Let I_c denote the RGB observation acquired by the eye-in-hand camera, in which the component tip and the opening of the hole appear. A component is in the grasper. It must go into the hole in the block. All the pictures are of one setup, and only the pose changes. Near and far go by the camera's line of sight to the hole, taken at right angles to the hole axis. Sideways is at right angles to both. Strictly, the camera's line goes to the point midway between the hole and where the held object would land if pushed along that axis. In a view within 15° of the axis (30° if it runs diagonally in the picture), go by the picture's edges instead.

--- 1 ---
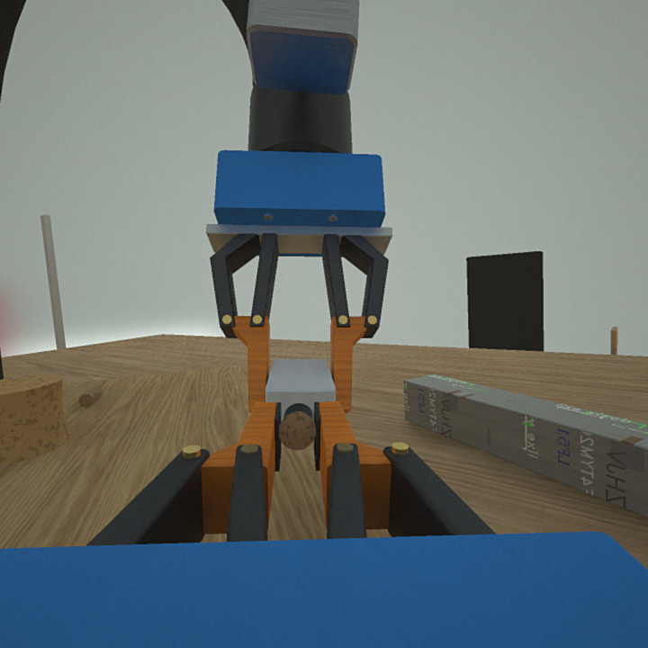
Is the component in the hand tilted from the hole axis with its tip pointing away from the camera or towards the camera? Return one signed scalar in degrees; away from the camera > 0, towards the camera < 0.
16
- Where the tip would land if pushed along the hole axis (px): (298, 421)
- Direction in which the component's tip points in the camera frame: [-0.05, 0.17, 0.98]
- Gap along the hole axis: 0.4 cm

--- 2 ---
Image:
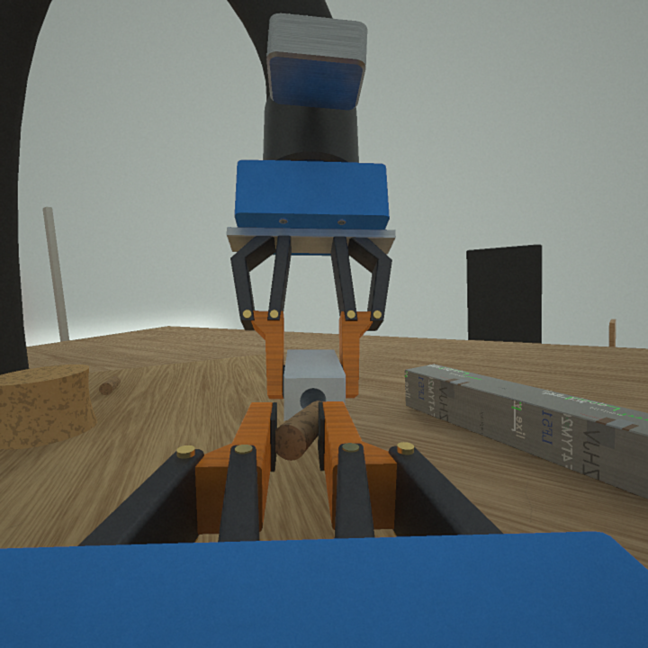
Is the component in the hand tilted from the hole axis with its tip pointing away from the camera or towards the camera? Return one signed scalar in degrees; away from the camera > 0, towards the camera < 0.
4
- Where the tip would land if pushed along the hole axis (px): (316, 392)
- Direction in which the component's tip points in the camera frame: [0.30, -0.10, 0.95]
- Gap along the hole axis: 2.9 cm

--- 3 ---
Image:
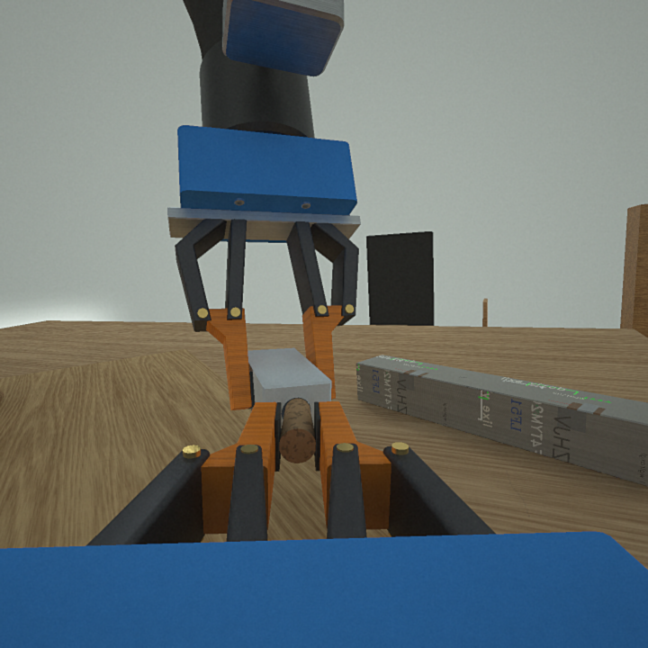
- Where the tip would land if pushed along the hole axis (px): (296, 408)
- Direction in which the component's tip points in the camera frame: [-0.06, -0.16, 0.98]
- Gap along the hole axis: 0.2 cm

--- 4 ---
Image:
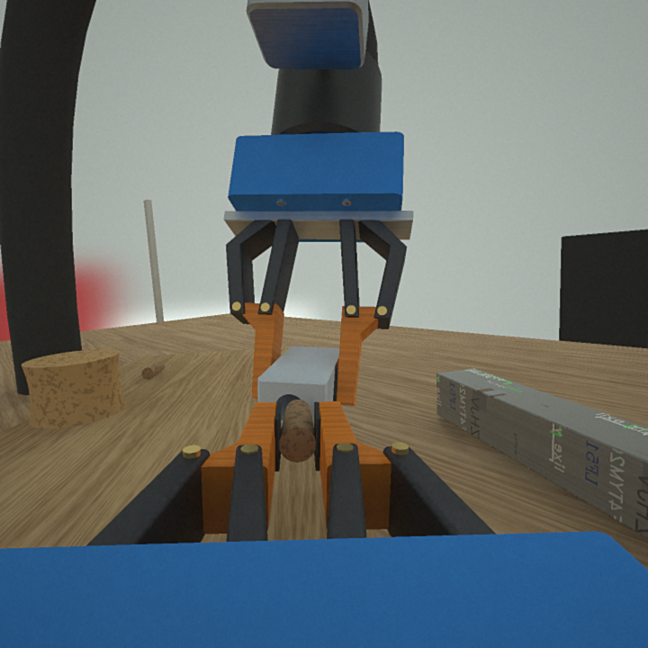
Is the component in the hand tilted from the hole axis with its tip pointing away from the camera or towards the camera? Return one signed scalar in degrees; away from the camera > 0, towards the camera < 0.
7
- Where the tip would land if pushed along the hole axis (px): (298, 409)
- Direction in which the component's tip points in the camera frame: [-0.06, -0.13, 0.99]
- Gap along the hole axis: 0.2 cm

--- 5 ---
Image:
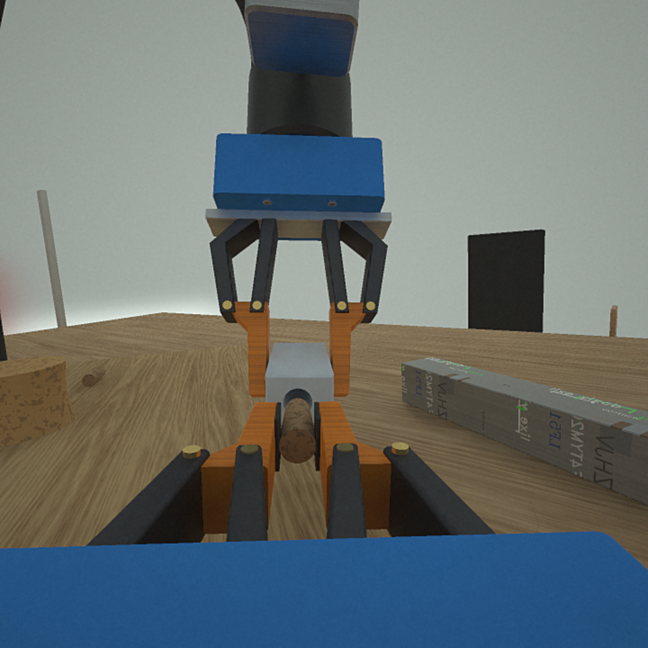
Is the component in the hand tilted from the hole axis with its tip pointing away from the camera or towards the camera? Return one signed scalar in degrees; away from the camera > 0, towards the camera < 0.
0
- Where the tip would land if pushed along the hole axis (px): (297, 402)
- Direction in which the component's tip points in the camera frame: [-0.06, -0.16, 0.98]
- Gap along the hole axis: 0.9 cm

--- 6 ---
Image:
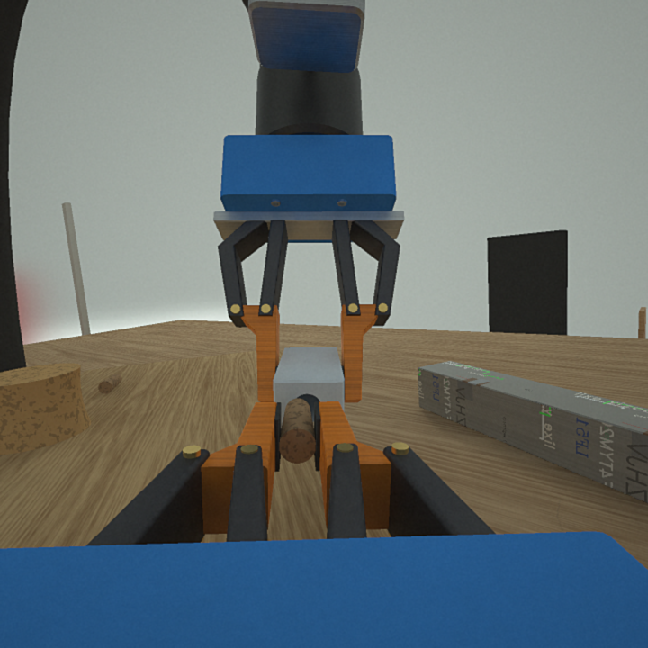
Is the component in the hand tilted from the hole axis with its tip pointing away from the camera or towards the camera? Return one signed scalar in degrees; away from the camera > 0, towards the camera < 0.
-1
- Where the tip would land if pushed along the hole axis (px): (297, 408)
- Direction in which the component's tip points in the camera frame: [-0.06, -0.16, 0.98]
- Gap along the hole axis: 0.2 cm

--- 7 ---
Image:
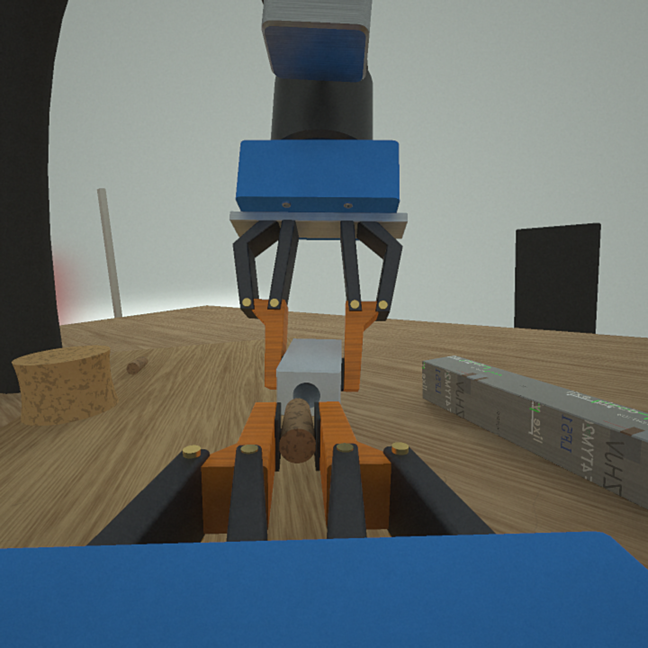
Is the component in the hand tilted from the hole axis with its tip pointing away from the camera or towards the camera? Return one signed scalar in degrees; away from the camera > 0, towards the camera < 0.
2
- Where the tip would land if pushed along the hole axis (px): (302, 393)
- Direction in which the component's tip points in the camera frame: [-0.06, -0.16, 0.98]
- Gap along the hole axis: 2.0 cm

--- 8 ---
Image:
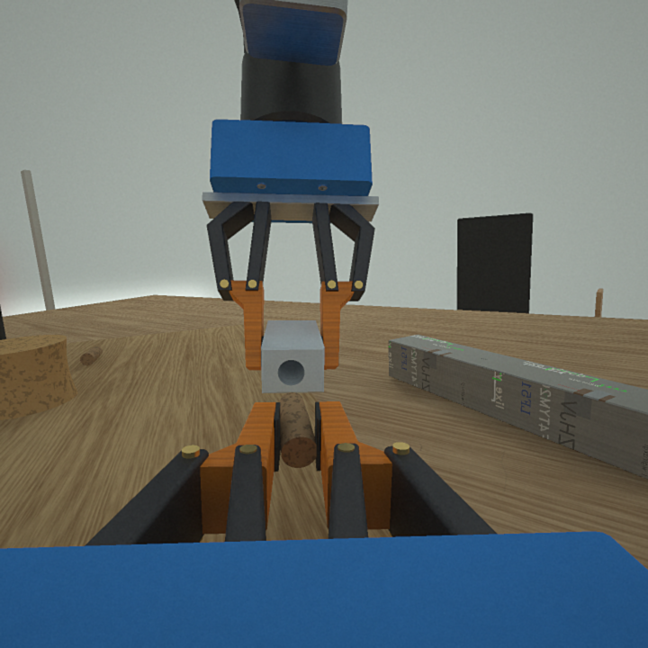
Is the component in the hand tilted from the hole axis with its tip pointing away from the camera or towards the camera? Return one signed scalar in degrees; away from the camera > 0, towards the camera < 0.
-8
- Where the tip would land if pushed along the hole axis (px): (291, 380)
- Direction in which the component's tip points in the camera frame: [-0.16, -0.33, 0.93]
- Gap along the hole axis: 2.8 cm
